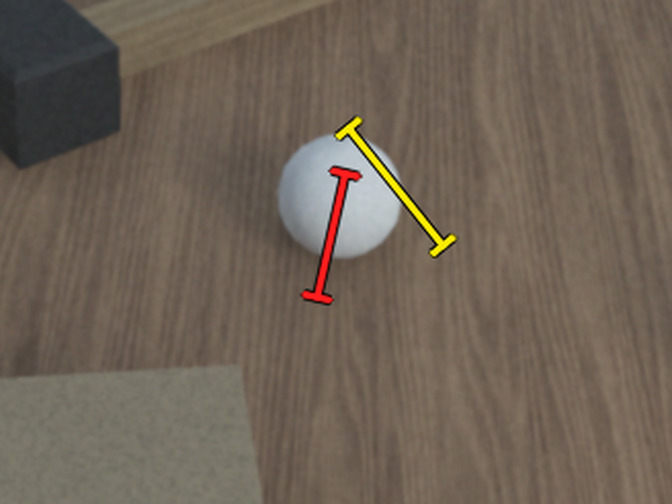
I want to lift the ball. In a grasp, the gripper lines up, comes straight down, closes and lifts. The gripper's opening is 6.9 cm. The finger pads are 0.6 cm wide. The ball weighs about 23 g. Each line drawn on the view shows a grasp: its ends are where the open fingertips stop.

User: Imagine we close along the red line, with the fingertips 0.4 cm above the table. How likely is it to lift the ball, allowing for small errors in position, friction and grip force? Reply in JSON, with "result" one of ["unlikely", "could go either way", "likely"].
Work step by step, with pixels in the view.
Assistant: Open fingertips: (317, 297) and (345, 173)
Way in: clear.
The fingers overlap it by 3.8 cm from their tips.
Width at the pads: 4.1 cm
Once gripped, the pads press on it head-on.
Weight: about 23 g
Center of mass: (339, 196), 0.2 cm horizontally from the middle of where it's gripped
The pads can hold that.
Answer: {"result": "likely"}
